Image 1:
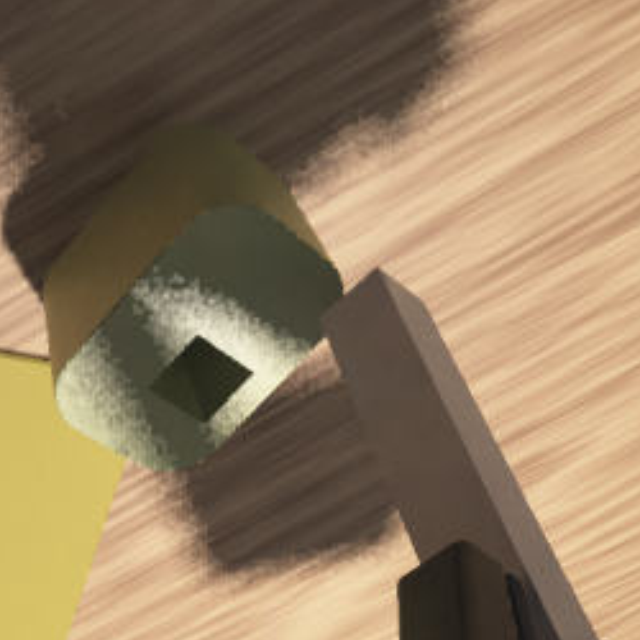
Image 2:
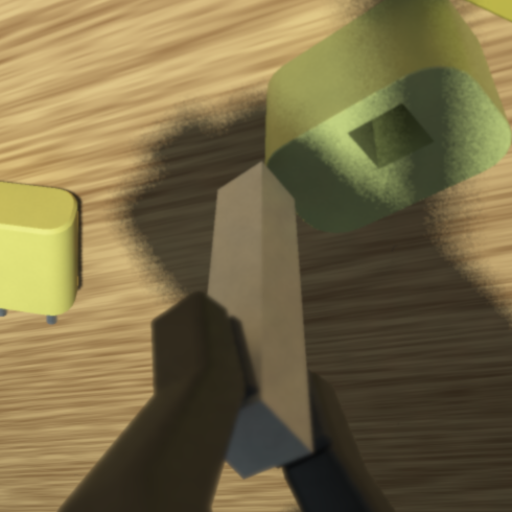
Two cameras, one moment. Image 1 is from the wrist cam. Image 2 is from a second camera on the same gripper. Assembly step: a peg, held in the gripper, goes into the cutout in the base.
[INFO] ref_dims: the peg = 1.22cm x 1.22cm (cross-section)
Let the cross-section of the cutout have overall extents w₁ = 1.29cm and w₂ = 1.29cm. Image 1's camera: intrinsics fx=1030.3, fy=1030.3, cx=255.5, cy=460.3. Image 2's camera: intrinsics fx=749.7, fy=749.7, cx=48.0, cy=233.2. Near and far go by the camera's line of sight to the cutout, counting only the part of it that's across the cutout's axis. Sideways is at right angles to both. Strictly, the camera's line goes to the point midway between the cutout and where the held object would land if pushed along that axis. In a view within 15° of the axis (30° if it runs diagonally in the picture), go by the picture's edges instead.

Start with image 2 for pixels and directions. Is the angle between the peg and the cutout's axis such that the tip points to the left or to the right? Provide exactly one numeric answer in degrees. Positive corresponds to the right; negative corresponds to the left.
-2

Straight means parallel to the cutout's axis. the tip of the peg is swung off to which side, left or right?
left

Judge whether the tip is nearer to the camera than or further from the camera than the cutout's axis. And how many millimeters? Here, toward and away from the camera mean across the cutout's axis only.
Further, 6.8 mm

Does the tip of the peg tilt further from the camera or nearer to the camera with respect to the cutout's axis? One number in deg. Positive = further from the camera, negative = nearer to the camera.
12

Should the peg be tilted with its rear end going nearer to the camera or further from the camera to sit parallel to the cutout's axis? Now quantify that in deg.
Further, 12 degrees

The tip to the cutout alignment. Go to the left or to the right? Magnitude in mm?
Right, 29.2 mm
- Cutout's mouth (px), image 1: [201, 380]
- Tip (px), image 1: [371, 309]
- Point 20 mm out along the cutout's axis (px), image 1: [224, 451]
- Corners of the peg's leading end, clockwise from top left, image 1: [318, 318], [376, 266], [423, 301], [366, 350]
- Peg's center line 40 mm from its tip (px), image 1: [463, 506]
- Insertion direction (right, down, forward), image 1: [-0.21, -0.60, 0.77]
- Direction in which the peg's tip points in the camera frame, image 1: [-0.23, -0.74, 0.63]
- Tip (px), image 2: [255, 194]
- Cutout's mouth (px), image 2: [390, 137]
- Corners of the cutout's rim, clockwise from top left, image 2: [347, 133], [402, 102], [434, 141], [379, 169]
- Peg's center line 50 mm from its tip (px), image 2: [253, 331]
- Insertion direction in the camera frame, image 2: [0.21, -0.69, 0.69]
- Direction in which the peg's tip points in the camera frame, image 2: [0.23, -0.53, 0.82]
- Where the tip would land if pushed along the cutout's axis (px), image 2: [256, 172]
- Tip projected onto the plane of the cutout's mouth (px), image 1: [356, 285]
